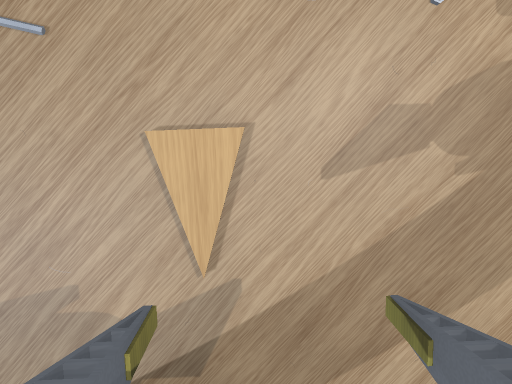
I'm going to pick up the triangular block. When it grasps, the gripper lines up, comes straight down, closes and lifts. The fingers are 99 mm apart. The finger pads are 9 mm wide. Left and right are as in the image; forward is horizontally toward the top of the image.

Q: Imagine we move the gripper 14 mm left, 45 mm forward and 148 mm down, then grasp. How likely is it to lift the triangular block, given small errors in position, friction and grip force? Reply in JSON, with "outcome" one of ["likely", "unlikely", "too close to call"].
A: {"outcome": "unlikely"}

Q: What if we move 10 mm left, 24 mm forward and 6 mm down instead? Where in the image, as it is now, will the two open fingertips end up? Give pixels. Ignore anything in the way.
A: (134, 257) and (359, 248)

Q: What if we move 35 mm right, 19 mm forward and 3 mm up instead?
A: (237, 274) and (471, 264)

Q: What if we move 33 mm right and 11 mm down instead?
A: (235, 303) and (447, 294)

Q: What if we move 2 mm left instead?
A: (153, 315) and (381, 305)

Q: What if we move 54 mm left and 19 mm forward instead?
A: (25, 274) and (262, 265)

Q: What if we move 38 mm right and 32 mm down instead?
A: (246, 285) and (433, 278)

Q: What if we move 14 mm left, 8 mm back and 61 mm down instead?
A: (158, 282) and (323, 275)
